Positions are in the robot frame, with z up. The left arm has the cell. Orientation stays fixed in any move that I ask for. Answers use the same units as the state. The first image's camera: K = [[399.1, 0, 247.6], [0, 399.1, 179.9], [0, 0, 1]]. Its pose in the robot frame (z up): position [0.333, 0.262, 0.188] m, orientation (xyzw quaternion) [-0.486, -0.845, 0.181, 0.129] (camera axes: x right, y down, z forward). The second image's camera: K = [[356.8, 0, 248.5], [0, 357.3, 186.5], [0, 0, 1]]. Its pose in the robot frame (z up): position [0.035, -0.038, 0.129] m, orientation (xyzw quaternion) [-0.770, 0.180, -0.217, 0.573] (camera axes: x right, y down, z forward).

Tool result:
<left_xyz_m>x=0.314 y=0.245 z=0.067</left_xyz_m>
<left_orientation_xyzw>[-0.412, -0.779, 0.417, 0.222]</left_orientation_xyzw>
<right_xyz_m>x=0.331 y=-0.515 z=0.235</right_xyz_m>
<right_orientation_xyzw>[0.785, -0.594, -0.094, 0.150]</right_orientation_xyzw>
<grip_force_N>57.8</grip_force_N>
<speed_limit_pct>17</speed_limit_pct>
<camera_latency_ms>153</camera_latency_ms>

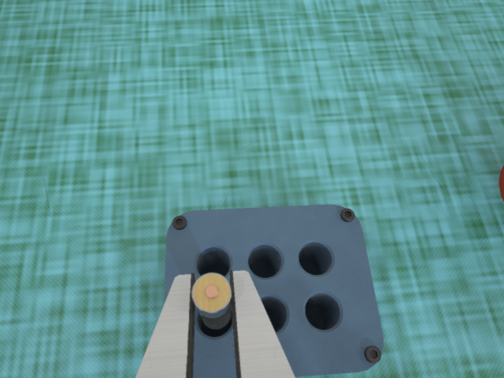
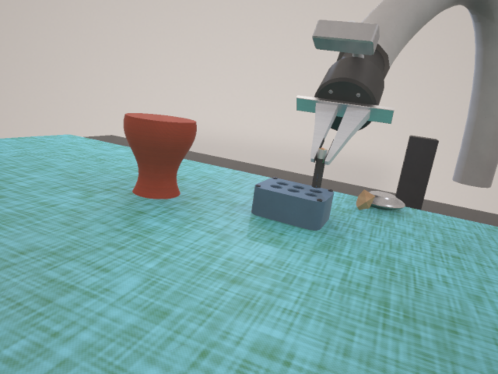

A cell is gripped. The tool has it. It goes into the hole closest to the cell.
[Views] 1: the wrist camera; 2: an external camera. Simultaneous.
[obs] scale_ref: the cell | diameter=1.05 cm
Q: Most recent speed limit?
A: 17%
